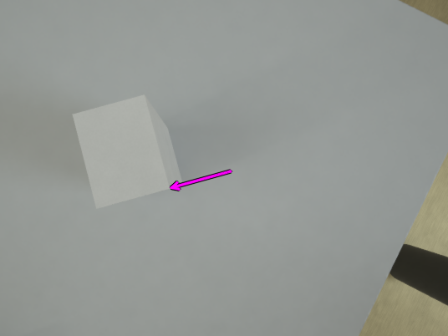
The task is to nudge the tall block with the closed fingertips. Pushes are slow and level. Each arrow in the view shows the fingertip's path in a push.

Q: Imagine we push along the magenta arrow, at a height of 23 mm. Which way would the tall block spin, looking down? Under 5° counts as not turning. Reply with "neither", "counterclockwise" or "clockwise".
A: clockwise

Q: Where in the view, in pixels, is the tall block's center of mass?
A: (141, 158)

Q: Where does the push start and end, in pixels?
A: From (230, 171) to (171, 187)
